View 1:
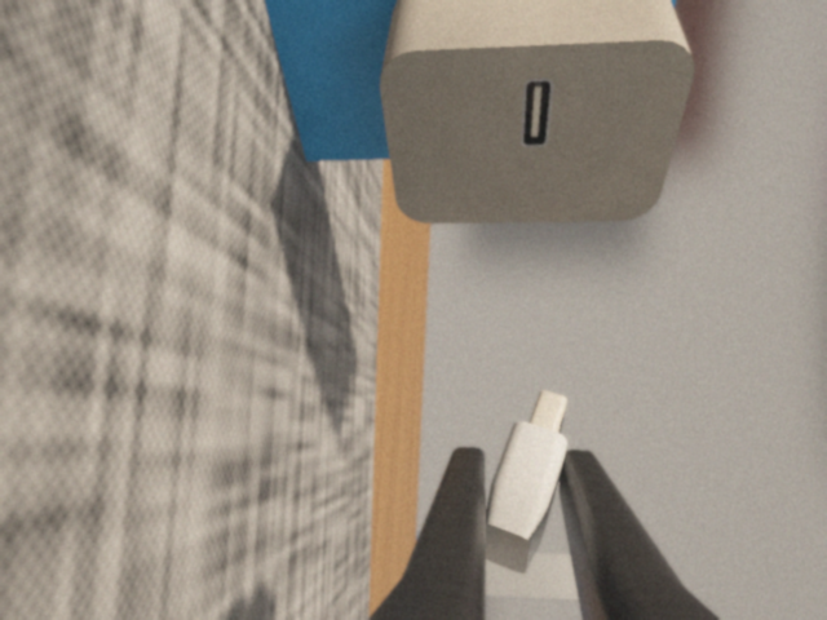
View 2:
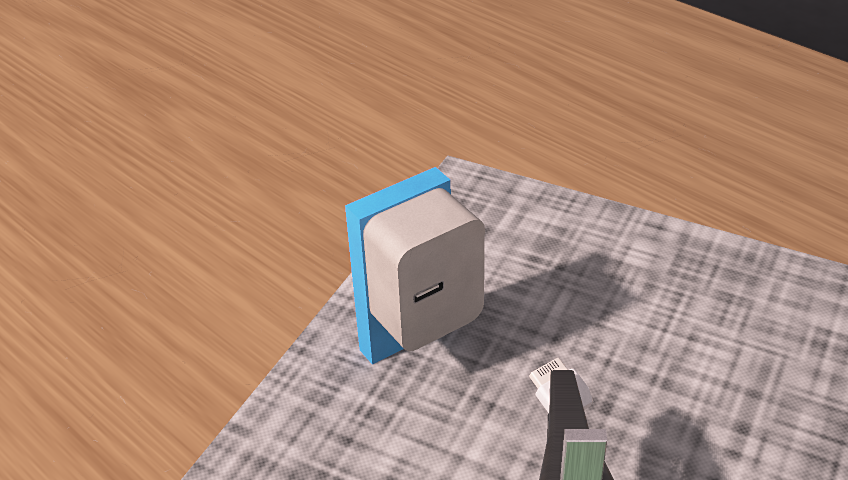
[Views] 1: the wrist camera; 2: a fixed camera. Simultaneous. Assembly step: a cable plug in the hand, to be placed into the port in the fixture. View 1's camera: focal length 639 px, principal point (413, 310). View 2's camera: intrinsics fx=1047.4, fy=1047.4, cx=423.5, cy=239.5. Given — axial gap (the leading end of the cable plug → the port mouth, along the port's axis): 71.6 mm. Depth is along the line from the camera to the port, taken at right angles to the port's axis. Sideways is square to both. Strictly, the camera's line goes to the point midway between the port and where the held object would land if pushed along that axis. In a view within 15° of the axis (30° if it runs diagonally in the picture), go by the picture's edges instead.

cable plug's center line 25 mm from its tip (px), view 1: (506, 546)
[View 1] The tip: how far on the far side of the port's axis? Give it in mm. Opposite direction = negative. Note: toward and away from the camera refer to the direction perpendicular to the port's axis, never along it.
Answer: 14.8
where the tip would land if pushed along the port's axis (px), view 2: (453, 280)
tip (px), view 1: (550, 416)
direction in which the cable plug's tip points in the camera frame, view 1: [0.40, -0.73, 0.55]
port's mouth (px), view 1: (536, 114)
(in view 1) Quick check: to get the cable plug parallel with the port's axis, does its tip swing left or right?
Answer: left
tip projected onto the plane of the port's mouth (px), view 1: (532, 165)
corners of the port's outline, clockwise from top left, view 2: (414, 295), (442, 281), (443, 289), (414, 303)
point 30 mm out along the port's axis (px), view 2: (464, 327)
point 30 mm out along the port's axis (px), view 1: (543, 200)
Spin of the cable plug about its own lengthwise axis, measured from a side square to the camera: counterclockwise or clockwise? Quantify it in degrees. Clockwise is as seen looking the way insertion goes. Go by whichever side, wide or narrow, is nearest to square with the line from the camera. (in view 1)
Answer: counterclockwise, 5 deg
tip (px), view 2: (543, 366)
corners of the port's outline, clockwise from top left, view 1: (526, 81), (551, 80), (545, 144), (522, 145)
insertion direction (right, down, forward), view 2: [-0.56, -0.53, 0.64]
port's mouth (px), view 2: (428, 292)
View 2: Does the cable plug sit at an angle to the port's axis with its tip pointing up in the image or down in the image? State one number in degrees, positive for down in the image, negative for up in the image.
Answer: -10
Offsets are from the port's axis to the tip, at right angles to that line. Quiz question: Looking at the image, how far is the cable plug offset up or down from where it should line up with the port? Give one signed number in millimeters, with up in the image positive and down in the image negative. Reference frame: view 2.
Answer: +12.7 mm
